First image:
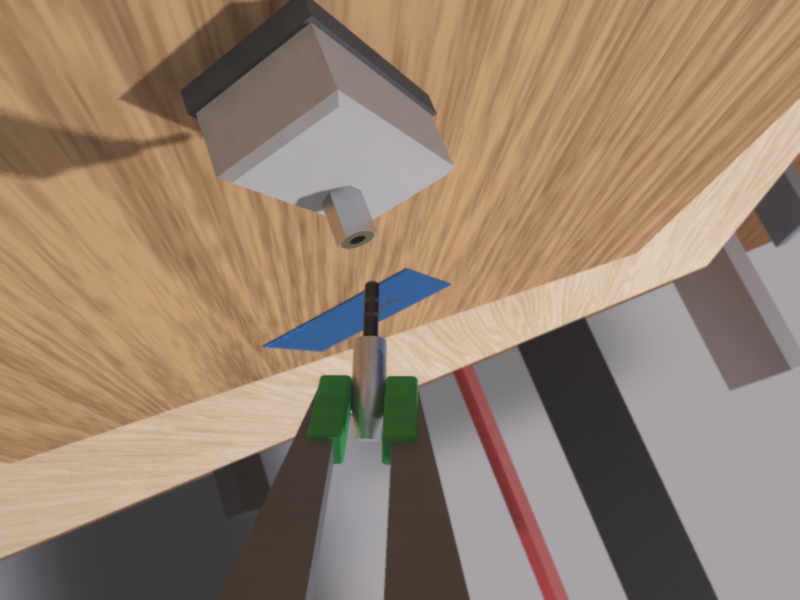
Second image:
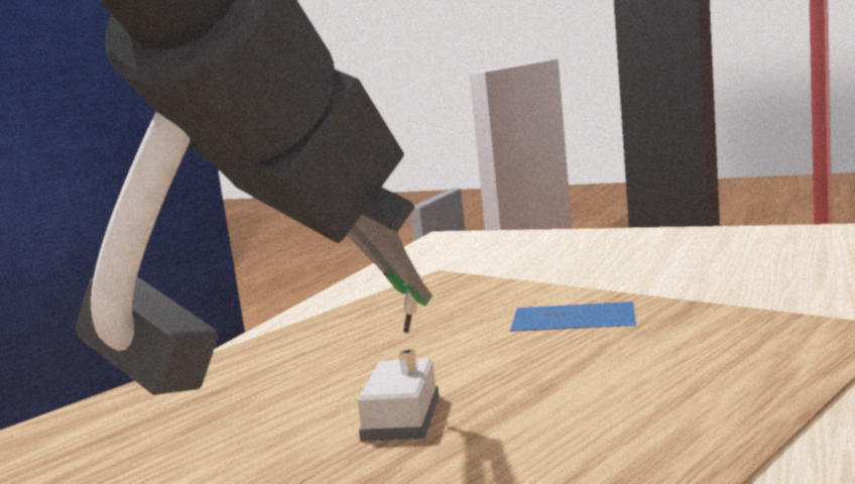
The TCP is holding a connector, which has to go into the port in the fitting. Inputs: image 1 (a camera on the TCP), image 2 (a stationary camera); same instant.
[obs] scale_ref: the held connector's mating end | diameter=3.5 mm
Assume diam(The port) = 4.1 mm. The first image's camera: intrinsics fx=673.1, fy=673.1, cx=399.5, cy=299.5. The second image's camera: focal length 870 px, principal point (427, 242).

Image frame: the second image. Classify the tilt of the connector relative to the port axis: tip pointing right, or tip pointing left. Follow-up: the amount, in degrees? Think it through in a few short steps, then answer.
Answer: Tip at (406, 332)
20 mm back along its center line: (411, 301)
If it were straight, that would be at (401, 297)
The difference has a component of 9.2 px right
At about 1.85 px/mm, that's 9.2 / 1.85 = 5.0 mm
Its tail end leans asin(5.0 / 20) = 14° that way, so its tip points left
Answer: left, 14 degrees

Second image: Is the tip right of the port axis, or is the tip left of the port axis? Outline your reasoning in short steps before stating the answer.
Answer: Tip at (406, 332), port at (407, 351)
Gap along the axis ≈ 11.1 mm
Pushed straight in, it lands at (408, 351)
Its miss has a component of 1.2 px right
Scale that way ≈ 1.82 px/mm
Offset = 1.2 / 1.82 = 0.7 mm
Answer: right

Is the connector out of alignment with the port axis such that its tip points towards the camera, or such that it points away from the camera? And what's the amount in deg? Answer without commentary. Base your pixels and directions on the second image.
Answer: away, 16 degrees
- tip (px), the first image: (372, 282)
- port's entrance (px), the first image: (357, 239)
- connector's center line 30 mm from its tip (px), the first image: (368, 410)
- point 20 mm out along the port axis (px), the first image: (386, 315)
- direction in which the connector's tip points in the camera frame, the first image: [0.02, -0.94, 0.33]
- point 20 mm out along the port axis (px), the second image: (402, 317)
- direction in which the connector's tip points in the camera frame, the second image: [-0.16, 0.88, 0.45]
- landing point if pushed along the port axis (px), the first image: (356, 241)

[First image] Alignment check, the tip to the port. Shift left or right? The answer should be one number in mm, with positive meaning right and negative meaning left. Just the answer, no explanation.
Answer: 0.3

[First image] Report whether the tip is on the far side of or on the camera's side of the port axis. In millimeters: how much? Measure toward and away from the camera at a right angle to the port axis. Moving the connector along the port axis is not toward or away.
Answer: far side, 0.7 mm

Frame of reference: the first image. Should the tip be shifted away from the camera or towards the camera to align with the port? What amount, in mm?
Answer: towards, 0.7 mm

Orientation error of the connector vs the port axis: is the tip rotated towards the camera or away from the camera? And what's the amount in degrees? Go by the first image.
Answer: away, 4 degrees
